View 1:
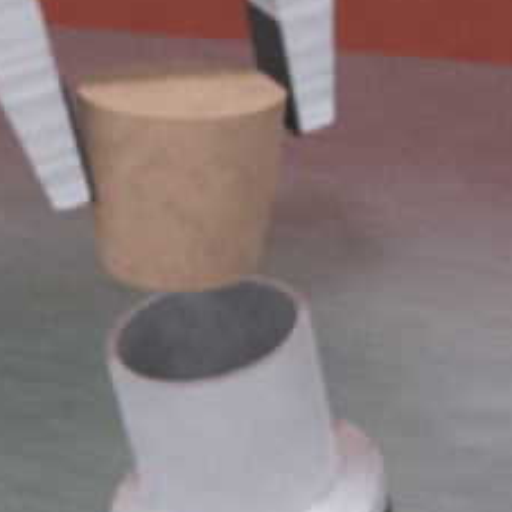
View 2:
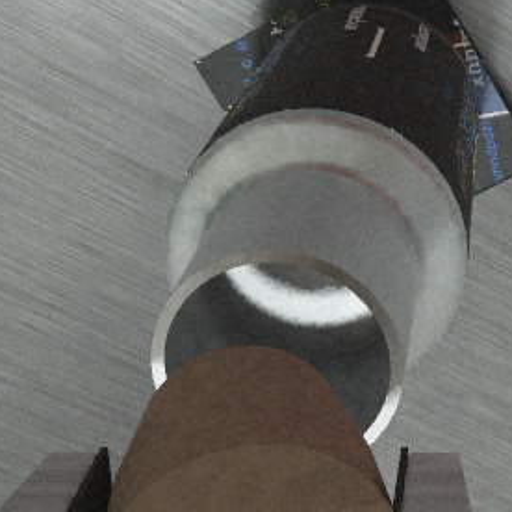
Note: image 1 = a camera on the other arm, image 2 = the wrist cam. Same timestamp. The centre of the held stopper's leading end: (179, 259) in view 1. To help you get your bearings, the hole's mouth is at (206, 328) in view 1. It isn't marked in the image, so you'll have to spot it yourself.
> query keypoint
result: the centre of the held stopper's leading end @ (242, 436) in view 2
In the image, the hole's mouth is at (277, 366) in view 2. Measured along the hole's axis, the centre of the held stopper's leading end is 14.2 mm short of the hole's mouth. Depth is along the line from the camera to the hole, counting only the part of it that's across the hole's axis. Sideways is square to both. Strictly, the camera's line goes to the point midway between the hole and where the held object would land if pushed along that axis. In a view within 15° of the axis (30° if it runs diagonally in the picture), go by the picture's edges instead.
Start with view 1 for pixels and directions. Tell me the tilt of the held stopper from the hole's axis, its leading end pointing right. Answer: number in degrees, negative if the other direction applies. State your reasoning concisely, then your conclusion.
Leading end at (179, 259)
20 mm back along its center line: (181, 138)
If it were straight, that would be at (151, 144)
The difference has a component of 31.1 px right
At about 6.57 px/mm, that's 31.1 / 6.57 = 4.7 mm
Its tail end leans asin(4.7 / 20) = 14° that way, so its leading end points left
Answer: -14
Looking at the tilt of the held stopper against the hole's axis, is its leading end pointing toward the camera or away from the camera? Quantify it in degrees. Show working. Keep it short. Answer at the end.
If it were straight, the held stopper would be seen about 63° from end-on
It's seen about 67° from end-on
Its tail end leans 67 - 63 = 4° away from the camera, so its leading end points toward the camera
Answer: Toward, 4°
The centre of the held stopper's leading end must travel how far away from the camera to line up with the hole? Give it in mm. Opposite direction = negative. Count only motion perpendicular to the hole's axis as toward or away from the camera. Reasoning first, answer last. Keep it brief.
View 1: leading end at (179, 259), hole at (206, 328)
View 2: leading end at (242, 436), hole at (277, 366)
Let g be the gap along the axis, d the offset away from view 1's camera, and s the offset to the right in view 1
s ≈ -1.6 mm
In view 1 it looks 11.4 mm out along the axis: 0.87 g + 0.5 d = 11.4
In view 2 it looks 9.2 mm out along the axis: 0.52 g - 0.84 d - 0.16 s = 9.2
Solving: g = 14.2 mm, d = -1.9 mm
Answer: 1.9
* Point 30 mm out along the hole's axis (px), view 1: (166, 162)
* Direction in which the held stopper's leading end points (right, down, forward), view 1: [-0.02, 0.94, 0.34]
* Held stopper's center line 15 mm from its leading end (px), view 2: (247, 508)
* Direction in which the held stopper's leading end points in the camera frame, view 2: [-0.22, -0.25, 0.94]
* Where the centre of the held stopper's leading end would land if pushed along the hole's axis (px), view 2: (264, 376)
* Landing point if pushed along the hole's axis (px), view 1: (198, 335)
